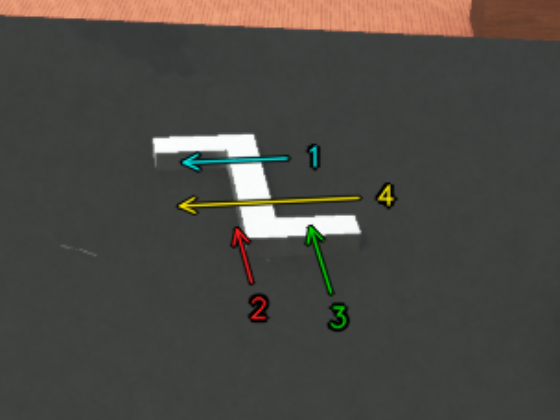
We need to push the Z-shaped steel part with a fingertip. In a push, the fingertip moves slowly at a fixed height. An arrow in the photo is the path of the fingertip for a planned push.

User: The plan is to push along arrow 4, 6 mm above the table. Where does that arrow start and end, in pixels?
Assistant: From [359, 197] to [180, 205]

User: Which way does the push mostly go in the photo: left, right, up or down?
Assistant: left

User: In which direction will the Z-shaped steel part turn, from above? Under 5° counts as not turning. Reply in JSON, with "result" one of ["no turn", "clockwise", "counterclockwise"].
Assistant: {"result": "clockwise"}
